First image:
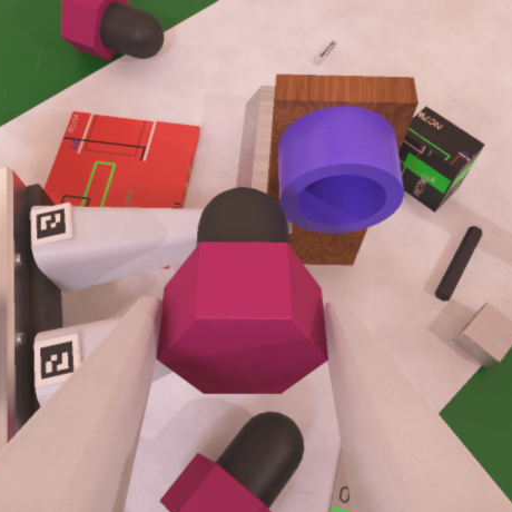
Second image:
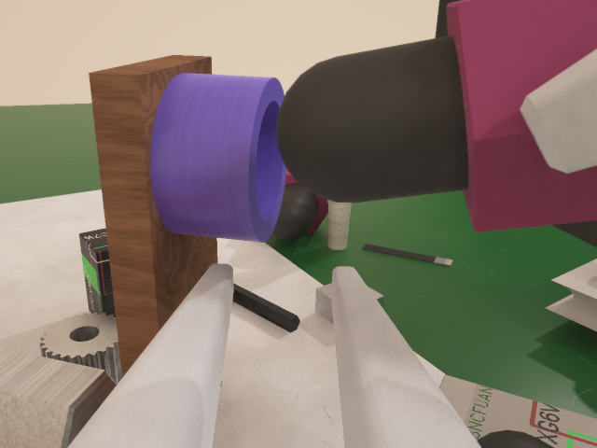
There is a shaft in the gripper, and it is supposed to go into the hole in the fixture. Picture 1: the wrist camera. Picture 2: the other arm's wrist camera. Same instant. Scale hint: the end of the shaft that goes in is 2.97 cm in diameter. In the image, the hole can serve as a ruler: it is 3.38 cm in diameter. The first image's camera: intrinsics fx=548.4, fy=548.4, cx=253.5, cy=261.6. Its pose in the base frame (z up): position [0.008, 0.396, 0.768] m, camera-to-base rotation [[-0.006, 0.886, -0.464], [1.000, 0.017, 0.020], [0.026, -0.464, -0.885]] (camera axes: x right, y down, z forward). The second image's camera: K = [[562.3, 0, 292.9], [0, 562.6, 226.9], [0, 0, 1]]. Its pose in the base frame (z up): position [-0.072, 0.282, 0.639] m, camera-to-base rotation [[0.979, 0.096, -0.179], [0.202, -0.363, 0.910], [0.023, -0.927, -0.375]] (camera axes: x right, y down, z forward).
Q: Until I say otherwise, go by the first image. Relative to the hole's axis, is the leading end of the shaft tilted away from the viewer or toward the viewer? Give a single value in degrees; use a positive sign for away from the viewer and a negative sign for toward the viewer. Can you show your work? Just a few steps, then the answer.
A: If it were straight, the shaft would be seen about 56° from end-on
It's seen about 44° from end-on
Its tail end leans 56 - 44 = 12° toward the viewer, so its leading end points away from the viewer
=> +12
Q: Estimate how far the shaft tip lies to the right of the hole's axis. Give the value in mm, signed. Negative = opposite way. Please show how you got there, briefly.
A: Leading end at [243, 201], hole at [340, 201]
Gap along the axis ≈ 10.9 mm
Pushed straight in, it lands at [243, 175]
Its miss has a component of 96.1 px to the left
Scale that way ≈ 2.75 px/mm
Offset = 96.1 / 2.75 = 34.9 mm
=> -34.9
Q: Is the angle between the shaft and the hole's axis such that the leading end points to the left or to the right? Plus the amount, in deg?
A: left, 2°
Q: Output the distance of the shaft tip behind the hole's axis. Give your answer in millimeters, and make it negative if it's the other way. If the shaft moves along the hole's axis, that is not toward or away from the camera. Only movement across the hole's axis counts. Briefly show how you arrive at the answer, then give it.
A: The first image: leading end at [243, 201], hole at [340, 201]
The second image: leading end at [280, 141], hole at [270, 161]
Let g be the gap along the axis, d the offset away from the first image's camera, and s the offset to the right in the first image
s ≈ -34.9 mm
In the first image it looks -3.2 mm out along the axis: 0.83 g + 0.55 d + 0.05 s = -3.2
In the second image it looks -4.4 mm across the axis (down is positive): 0.93 d - 0.38 s = -4.4
Solving: g = 10.8 mm, d = -19.0 mm
=> -19.0
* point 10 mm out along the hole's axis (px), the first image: [342, 224]
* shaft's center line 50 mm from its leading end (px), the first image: [243, 324]
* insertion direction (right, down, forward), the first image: [0.01, -0.89, 0.46]
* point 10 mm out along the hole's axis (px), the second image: [305, 164]
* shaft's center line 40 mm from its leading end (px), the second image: [478, 111]
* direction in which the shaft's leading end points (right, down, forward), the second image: [-0.96, 0.11, 0.24]
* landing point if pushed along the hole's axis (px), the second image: [230, 137]
